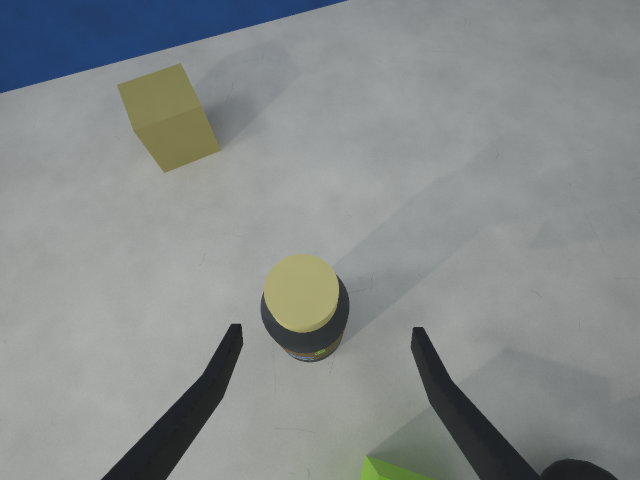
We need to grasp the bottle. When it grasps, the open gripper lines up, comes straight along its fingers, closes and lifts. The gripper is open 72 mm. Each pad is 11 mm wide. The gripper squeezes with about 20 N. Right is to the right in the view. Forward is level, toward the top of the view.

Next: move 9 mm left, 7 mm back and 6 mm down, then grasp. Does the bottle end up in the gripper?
No

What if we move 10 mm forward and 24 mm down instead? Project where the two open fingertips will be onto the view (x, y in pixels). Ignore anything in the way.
[255, 321] and [398, 323]

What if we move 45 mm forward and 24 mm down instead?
[259, 257] and [392, 259]

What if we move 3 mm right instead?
[249, 334] and [418, 338]

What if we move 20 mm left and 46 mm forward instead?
[210, 237] and [359, 239]

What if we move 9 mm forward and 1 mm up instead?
[244, 312] and [409, 315]

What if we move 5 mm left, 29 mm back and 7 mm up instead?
[217, 412] and [410, 417]

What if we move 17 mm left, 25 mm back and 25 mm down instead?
[213, 397] and [368, 401]

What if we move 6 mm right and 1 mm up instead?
[256, 334] and [427, 337]
